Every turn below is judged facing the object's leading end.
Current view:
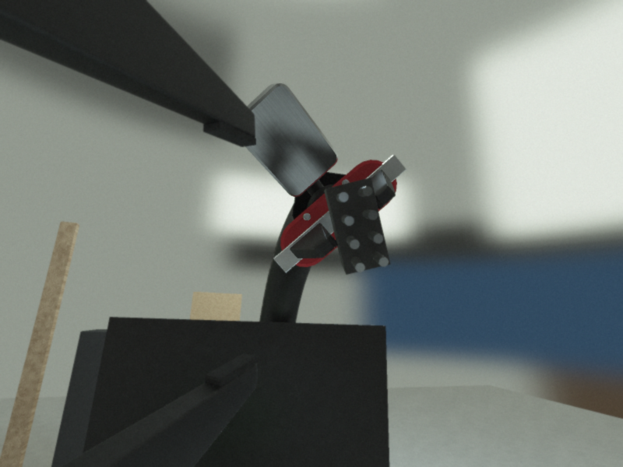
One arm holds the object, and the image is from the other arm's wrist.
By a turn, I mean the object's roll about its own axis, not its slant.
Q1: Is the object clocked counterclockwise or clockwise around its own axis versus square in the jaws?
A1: clockwise
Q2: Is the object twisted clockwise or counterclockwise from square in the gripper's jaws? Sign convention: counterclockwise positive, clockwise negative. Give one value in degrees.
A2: -27
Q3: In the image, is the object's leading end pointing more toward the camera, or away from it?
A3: toward
